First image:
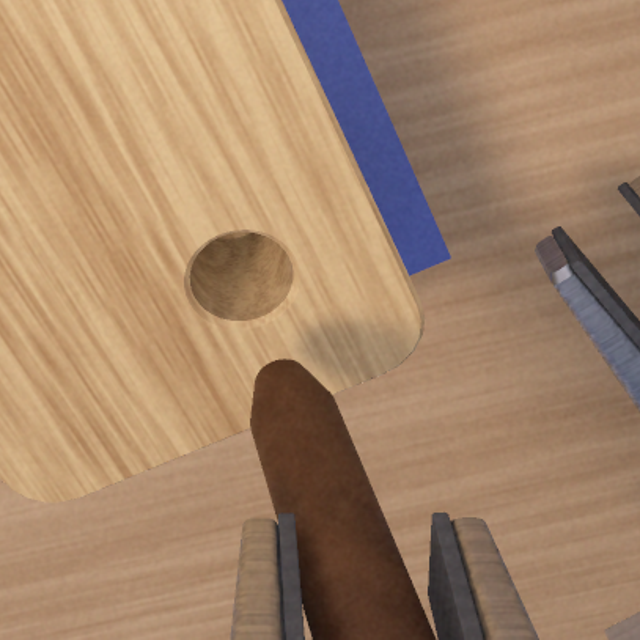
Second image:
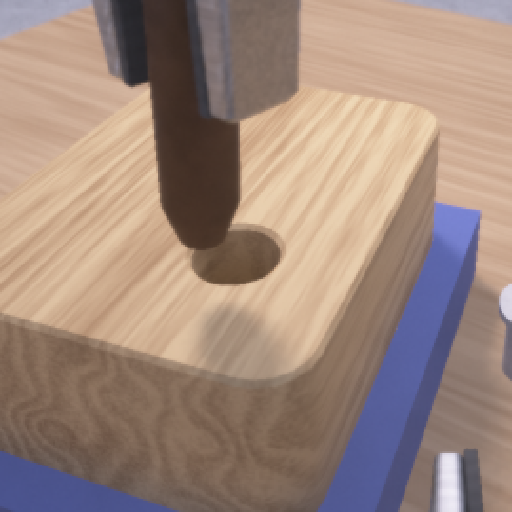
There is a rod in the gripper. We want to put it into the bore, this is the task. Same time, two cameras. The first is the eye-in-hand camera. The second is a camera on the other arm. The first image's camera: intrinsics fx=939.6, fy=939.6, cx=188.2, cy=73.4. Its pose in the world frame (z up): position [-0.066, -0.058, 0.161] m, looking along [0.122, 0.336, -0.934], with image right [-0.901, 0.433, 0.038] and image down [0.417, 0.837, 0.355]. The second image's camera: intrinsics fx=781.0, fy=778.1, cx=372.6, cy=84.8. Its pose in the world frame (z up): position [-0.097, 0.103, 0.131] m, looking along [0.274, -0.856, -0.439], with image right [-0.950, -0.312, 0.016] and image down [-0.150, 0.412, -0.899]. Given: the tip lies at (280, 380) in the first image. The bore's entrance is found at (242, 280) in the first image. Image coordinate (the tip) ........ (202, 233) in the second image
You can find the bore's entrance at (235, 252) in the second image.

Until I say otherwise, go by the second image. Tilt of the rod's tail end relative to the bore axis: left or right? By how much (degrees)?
Right, 2.0°
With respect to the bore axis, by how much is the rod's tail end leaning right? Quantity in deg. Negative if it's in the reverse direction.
+2.0
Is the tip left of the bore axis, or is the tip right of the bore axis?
Left
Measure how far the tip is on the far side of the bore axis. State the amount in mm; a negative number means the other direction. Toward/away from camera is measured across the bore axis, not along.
-8.2
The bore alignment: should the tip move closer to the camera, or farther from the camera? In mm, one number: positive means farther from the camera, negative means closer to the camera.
+8.2
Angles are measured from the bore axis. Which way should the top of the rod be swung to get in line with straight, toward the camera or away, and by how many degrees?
Away from the camera, 6.7°
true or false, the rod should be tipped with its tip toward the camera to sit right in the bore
true
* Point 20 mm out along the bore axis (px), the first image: (257, 375)
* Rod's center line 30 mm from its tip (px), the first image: (352, 581)
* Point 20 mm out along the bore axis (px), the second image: (227, 146)
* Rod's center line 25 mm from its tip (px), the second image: (195, 89)
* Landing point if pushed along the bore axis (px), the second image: (208, 289)
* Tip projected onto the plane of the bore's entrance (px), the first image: (271, 331)
